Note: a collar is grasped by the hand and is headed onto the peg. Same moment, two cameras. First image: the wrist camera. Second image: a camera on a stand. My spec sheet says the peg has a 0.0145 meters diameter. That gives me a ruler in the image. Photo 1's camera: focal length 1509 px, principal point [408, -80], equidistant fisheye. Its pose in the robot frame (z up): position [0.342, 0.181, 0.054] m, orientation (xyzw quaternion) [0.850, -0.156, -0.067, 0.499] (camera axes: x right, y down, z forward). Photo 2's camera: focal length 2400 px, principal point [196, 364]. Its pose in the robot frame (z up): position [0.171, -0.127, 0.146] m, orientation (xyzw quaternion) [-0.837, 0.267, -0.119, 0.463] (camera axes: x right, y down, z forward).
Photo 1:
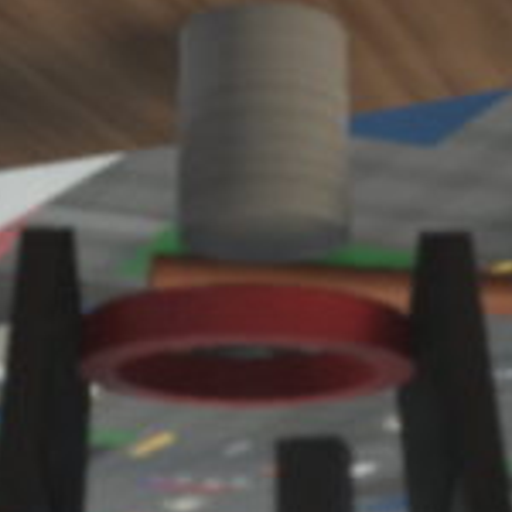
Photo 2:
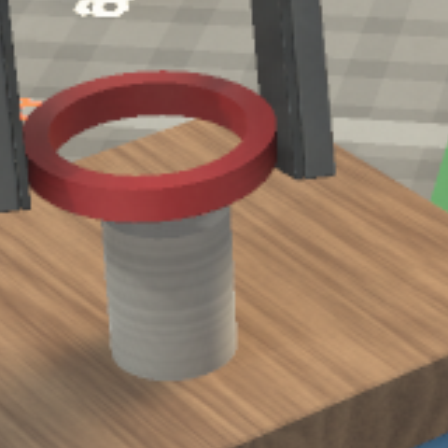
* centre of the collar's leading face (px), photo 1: [245, 327]
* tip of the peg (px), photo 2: [165, 206]
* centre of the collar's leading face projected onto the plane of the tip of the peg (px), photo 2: [154, 217]
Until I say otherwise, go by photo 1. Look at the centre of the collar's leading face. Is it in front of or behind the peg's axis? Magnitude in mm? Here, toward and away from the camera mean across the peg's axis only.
behind, 2.3 mm
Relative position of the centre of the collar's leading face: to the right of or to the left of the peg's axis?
left
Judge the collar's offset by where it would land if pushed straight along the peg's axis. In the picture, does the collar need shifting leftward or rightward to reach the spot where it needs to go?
It needs shifting rightward.
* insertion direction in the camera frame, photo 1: [-0.04, -0.87, 0.49]
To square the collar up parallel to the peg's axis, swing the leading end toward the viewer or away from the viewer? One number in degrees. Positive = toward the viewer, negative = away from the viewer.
0
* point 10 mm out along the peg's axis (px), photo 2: [160, 125]
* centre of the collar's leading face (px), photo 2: [150, 161]
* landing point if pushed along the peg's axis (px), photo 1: [245, 246]
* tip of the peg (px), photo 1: [264, 238]
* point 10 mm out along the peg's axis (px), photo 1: [265, 355]
